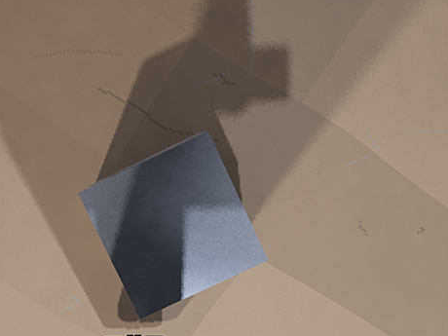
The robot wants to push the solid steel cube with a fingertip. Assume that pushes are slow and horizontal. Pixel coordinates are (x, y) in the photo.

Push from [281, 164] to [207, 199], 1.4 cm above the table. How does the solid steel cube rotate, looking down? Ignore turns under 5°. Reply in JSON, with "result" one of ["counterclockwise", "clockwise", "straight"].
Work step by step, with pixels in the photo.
In the photo, it goes mostly left.
The center of mass is at [172, 216].
The push's line passes through the center of mass.
Pushing left, through the center of mass, slides it with almost no turn.
Answer: {"result": "straight"}
